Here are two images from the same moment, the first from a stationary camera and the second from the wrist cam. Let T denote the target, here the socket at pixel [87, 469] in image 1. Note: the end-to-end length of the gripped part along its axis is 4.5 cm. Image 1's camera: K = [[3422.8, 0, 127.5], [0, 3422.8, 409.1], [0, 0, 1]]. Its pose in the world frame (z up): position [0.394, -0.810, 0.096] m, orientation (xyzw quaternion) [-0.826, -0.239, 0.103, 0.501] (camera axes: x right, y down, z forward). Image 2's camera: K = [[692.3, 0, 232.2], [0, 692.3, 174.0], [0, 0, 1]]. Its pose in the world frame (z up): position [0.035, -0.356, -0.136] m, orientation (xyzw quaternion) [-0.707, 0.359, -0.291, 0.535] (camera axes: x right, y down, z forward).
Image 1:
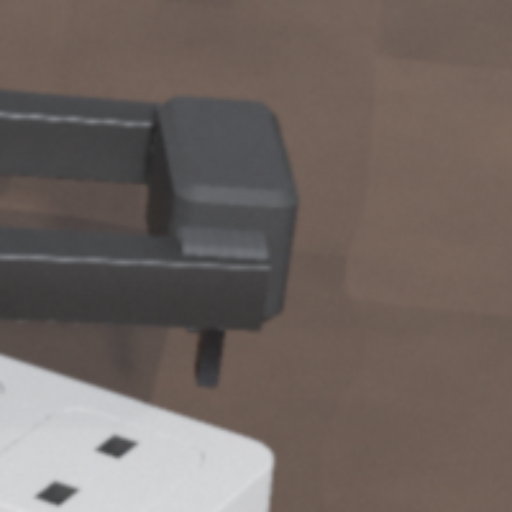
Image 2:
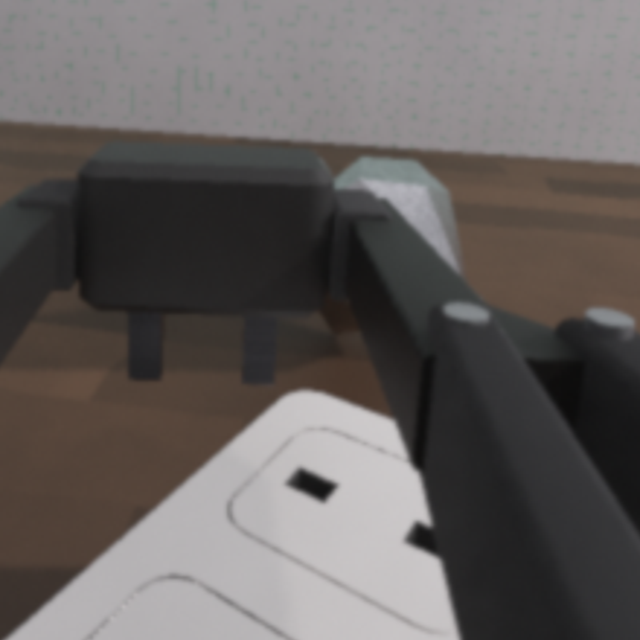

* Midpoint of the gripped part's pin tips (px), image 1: [200, 353]
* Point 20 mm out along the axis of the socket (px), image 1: [93, 375]
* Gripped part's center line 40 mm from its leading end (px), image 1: [225, 166]
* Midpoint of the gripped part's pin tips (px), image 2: [201, 379]
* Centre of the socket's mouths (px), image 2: [369, 511]
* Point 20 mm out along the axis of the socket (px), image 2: [379, 406]
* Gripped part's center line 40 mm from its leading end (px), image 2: [207, 181]
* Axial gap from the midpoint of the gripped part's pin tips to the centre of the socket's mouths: 9.7 mm
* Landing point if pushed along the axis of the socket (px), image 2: [201, 422]
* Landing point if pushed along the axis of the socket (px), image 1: [196, 397]
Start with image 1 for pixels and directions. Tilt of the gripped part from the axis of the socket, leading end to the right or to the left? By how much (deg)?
Left, 2.3 degrees
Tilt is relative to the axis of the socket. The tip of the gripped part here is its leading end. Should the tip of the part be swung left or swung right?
It should be swung right.
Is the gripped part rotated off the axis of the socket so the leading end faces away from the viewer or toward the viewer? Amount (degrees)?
Away, 0.2 degrees
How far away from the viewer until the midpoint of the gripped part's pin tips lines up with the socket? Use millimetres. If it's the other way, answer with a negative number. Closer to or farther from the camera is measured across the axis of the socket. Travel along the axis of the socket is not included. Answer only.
-32.1
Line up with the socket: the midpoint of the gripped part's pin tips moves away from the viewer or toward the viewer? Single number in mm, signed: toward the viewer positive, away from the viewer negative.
32.1
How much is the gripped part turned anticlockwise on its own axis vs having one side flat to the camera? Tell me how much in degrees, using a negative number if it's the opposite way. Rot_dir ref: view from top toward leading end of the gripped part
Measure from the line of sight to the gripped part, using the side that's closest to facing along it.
8.9
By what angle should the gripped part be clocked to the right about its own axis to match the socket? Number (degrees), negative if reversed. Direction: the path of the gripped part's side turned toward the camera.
-34.2
